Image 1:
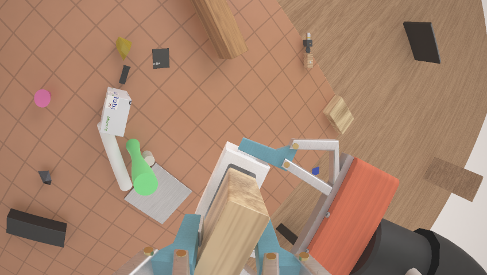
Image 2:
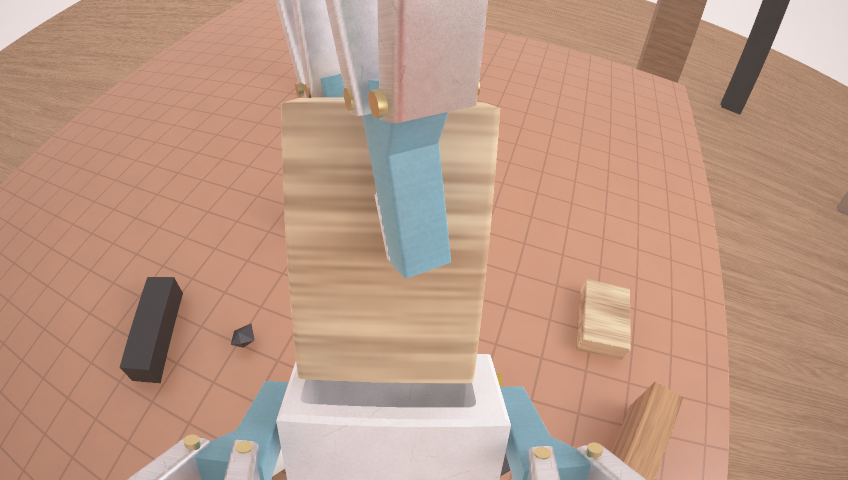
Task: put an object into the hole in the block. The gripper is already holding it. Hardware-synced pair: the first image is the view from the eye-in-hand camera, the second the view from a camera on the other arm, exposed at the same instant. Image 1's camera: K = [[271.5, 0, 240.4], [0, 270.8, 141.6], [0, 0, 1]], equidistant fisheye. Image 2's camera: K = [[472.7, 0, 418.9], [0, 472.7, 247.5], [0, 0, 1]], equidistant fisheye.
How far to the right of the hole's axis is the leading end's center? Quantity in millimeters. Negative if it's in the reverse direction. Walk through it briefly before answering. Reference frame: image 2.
Leading end at (386, 361), hole at (388, 383)
Gap along the axis ≈ 7.8 mm
Pushed straight in, it lands at (386, 383)
Its miss has a component of 2.4 px to the left
Scale that way ≈ 3.4 px/mm
Offset = 2.4 / 3.4 = 0.7 mm
Answer: -0.7

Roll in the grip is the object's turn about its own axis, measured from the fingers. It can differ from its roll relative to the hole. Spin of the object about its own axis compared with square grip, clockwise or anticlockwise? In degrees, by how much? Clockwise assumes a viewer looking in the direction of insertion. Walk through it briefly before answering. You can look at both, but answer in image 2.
Across its leading end, its midline runs from (303, 358) to (470, 362)
Square in the fingers, that would run from (303, 377) to (460, 345)
So it's rolled about 22° clockwise
Answer: Clockwise, 22 degrees
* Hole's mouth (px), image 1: (229, 198)
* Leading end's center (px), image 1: (228, 203)
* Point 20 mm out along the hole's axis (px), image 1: (228, 208)
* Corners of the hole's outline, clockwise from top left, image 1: (229, 162), (257, 174), (229, 232), (202, 221)
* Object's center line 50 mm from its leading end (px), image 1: (227, 233)
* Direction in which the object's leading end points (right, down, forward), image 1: [-0.04, -0.10, 0.99]
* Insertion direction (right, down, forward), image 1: [-0.03, -0.10, 0.99]
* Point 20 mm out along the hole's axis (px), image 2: (389, 325)
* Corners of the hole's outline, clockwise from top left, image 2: (311, 359), (467, 363), (477, 407), (298, 403)
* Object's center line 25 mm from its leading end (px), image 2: (387, 282)
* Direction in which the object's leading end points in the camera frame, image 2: [-0.04, 0.93, 0.36]
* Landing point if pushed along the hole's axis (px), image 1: (228, 199)

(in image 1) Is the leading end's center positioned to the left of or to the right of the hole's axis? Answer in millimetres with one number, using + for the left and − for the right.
0.3
